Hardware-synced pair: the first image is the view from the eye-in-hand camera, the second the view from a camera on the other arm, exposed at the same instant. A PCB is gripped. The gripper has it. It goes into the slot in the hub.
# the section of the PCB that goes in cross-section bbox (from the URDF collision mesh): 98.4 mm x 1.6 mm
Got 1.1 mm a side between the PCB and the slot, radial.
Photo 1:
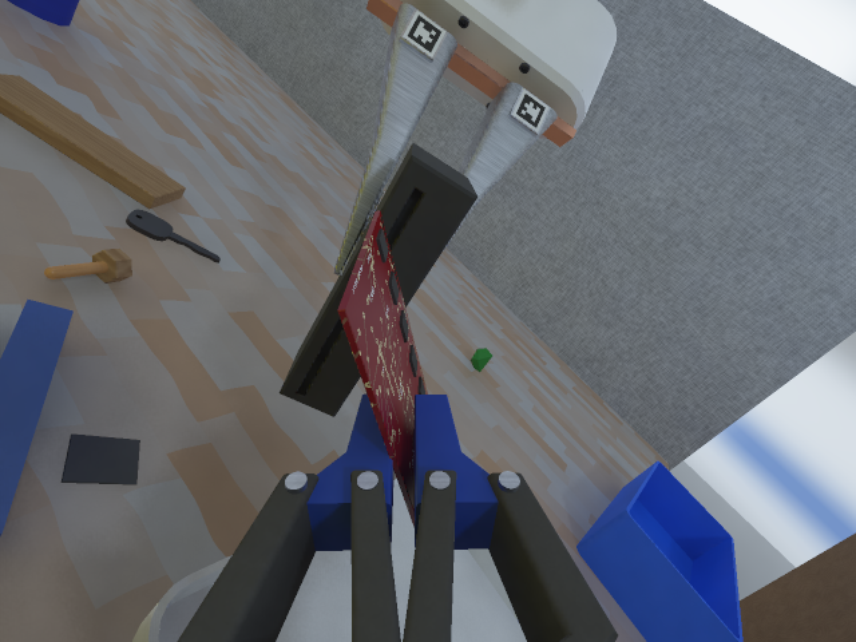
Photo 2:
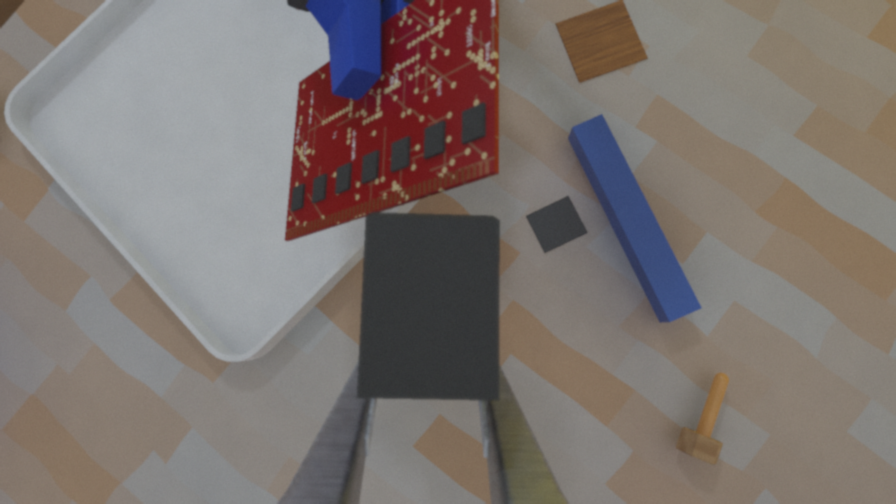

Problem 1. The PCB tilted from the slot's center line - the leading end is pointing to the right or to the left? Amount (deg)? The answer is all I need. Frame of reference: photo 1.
1° right
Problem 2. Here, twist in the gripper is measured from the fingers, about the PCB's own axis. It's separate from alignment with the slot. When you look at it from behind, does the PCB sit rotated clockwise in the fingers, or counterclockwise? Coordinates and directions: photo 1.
counterclockwise
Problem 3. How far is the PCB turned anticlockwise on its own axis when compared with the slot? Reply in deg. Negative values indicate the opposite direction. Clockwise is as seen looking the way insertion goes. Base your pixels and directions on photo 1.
43
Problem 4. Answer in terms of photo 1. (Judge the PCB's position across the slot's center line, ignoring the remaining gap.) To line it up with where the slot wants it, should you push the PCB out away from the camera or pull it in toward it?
Pull in
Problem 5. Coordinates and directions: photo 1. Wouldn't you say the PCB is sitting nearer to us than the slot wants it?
No
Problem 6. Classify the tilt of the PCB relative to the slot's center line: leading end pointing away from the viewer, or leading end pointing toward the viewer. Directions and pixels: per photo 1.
Toward
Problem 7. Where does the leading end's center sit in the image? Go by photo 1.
(411, 339)
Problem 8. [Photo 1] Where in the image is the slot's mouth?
(352, 305)
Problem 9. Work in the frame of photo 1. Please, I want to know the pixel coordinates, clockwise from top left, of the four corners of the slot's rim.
(414, 190), (423, 195), (304, 395), (296, 392)
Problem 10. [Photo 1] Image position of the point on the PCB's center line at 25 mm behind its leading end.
(408, 383)
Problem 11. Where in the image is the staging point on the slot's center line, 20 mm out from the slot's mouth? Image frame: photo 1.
(345, 331)
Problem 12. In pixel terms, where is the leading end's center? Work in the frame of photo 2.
(369, 214)
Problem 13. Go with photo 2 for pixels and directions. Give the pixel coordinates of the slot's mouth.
(448, 261)
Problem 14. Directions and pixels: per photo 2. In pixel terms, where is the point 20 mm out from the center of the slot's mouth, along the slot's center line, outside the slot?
(449, 197)
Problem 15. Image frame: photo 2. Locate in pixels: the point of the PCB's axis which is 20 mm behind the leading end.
(373, 151)
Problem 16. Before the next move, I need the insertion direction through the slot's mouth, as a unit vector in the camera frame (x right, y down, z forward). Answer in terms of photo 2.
[-0.02, 0.98, -0.18]
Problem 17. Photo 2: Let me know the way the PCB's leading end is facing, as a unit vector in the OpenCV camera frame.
[-0.02, 0.97, -0.23]
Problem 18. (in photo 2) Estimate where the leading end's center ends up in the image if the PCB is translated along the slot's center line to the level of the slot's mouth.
(367, 256)
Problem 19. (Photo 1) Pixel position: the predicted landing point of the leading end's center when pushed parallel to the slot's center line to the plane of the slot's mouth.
(412, 323)
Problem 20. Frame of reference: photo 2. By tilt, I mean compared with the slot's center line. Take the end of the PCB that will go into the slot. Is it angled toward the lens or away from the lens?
Toward the lens
